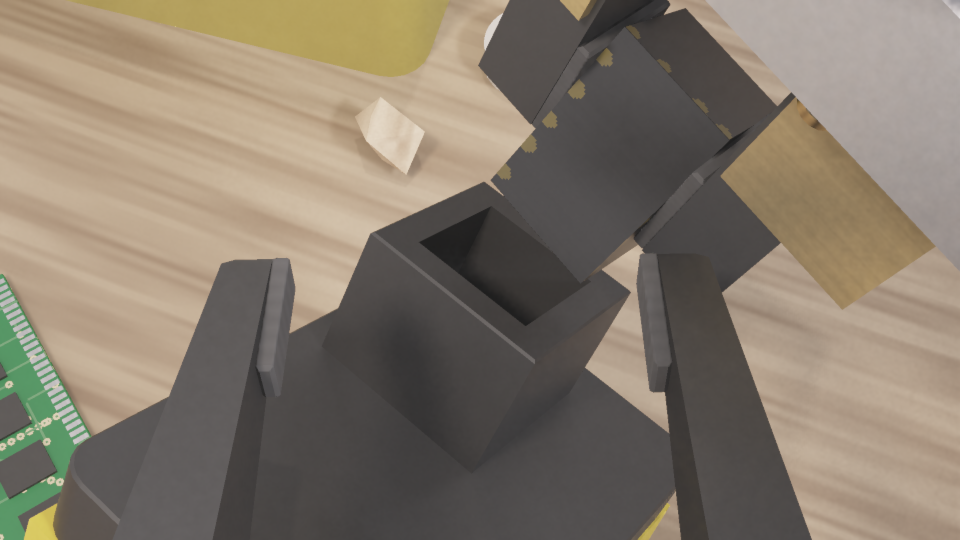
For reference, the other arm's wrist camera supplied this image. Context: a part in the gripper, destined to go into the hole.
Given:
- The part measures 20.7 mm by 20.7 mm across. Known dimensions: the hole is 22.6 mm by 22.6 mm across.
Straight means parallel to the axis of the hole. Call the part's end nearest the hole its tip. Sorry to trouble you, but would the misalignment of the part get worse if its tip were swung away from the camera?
Yes

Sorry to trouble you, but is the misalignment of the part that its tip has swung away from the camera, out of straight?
Yes

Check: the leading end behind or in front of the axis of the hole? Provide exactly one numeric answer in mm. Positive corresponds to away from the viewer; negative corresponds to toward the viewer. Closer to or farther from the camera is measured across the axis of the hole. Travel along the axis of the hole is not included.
-4.0

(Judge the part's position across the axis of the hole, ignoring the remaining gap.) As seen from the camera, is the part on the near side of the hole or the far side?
near

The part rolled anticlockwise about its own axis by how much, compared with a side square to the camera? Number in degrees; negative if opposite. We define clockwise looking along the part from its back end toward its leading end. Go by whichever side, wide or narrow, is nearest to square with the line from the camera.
-9

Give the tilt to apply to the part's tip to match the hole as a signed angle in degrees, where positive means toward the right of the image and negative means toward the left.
+13°
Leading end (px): [567, 213]
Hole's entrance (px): [507, 262]
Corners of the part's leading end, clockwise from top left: [489, 180], [555, 150], [639, 244], [580, 283]
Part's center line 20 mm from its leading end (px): [648, 129]
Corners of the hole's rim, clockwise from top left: [418, 242], [491, 206], [591, 281], [525, 326]
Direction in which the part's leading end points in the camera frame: [-0.55, 0.59, 0.59]
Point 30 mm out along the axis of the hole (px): [584, 114]
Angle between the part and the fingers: 25°
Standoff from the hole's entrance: 15.7 mm
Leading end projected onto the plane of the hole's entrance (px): [527, 287]
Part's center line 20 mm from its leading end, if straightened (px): [624, 108]
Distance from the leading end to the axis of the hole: 6.3 mm
